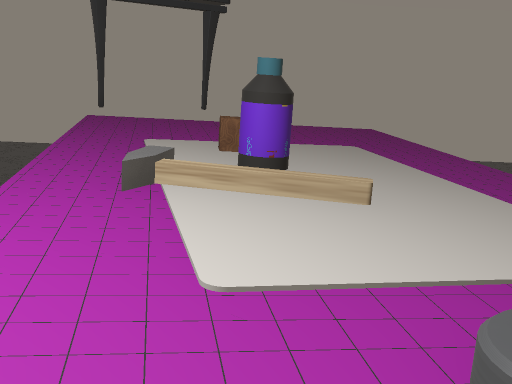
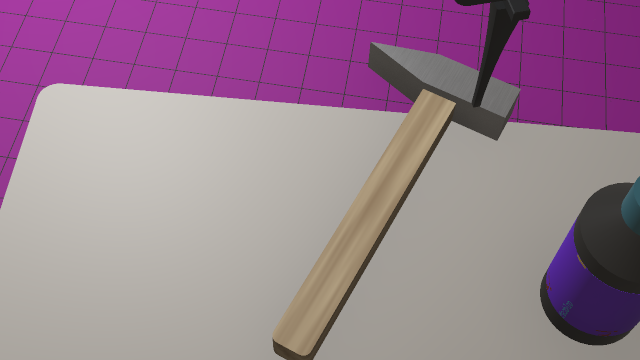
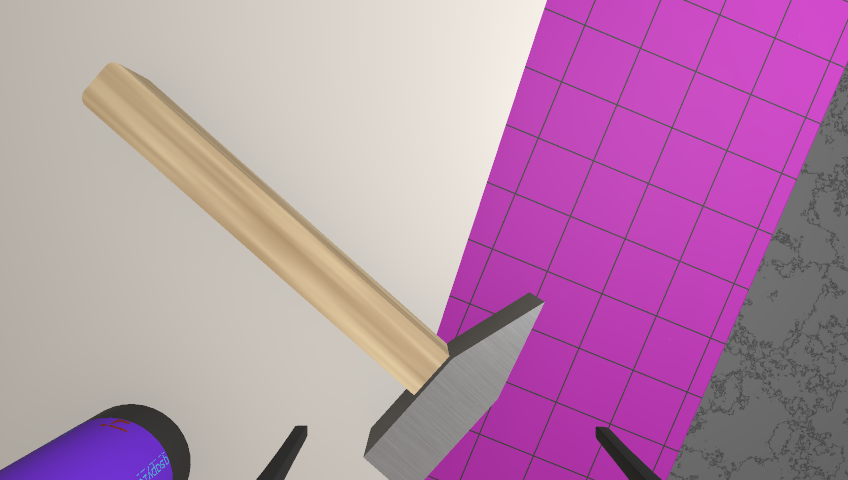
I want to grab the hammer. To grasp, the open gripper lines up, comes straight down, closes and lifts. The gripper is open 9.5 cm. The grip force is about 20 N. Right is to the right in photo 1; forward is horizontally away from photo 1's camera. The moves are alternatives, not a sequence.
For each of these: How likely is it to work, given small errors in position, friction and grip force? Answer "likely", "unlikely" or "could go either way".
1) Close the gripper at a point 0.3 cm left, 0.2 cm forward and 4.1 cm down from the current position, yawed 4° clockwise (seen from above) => could go either way
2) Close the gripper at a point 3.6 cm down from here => unlikely
